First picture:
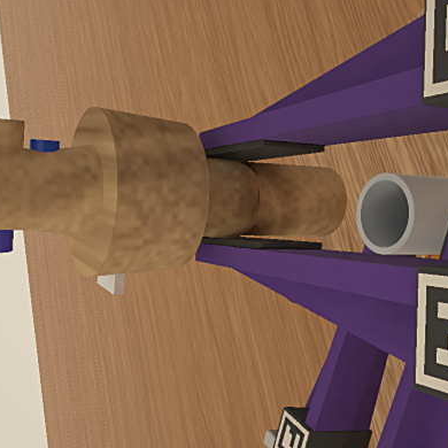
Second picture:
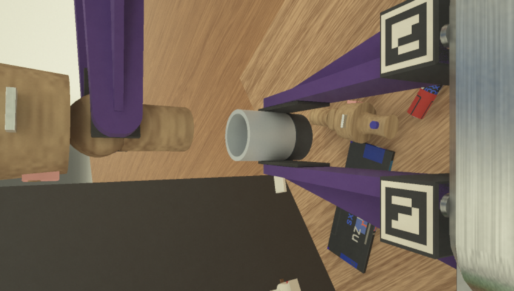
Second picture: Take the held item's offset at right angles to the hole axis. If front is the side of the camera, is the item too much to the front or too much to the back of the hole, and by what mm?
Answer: Too much to the back, 3.2 mm.
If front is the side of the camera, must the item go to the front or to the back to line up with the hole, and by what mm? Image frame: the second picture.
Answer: To the front, 3.2 mm.
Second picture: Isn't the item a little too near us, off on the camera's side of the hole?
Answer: No
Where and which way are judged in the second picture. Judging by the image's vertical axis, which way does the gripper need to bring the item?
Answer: Down
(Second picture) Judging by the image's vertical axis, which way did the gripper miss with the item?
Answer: Up
